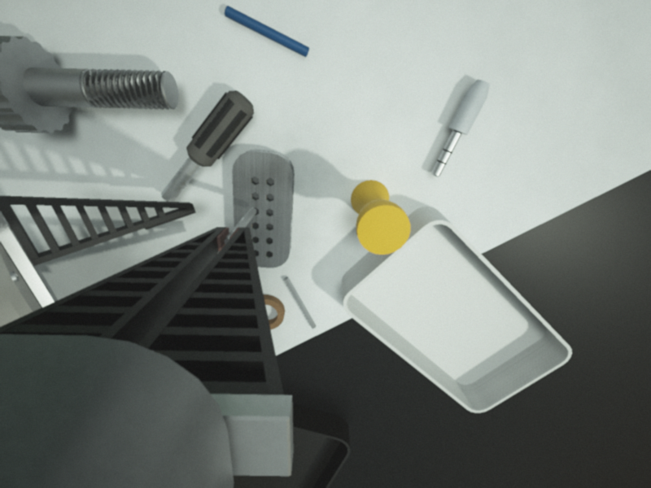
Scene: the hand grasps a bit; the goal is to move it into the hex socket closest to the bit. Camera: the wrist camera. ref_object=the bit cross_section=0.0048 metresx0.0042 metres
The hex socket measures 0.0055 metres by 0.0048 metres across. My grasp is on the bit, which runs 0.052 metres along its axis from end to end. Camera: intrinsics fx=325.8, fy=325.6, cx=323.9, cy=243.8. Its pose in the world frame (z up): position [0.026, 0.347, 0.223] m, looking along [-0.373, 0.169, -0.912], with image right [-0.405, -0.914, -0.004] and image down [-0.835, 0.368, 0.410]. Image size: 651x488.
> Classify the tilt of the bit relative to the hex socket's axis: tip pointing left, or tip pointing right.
right

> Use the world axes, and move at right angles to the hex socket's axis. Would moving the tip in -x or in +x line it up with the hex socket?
-x

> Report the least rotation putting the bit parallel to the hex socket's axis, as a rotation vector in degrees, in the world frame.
[3, -1, 0]

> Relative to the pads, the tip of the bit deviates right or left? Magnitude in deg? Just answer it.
right, 3°

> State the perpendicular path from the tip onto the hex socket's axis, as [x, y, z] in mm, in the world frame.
[-2.5, 1.4, 0.0]

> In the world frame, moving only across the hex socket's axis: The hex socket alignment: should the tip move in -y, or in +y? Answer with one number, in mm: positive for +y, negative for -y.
+1

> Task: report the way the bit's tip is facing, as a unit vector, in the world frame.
[-0.03, -0.04, -1.00]

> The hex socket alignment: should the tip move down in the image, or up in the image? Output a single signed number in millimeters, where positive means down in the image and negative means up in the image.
+3

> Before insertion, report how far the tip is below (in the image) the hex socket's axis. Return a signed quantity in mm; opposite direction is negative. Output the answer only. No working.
-3

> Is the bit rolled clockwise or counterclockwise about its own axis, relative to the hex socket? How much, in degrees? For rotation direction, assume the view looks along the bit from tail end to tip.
Hard to tell from this view: somewhere between 15° clockwise and 20° counterclockwise. I'd look again from closer, or from another side.
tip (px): [253, 210]
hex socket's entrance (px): [255, 211]
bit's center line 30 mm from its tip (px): [240, 227]
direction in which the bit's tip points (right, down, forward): [0.05, -0.40, 0.91]
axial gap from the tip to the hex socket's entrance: 7 mm
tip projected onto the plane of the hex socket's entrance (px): [255, 207]
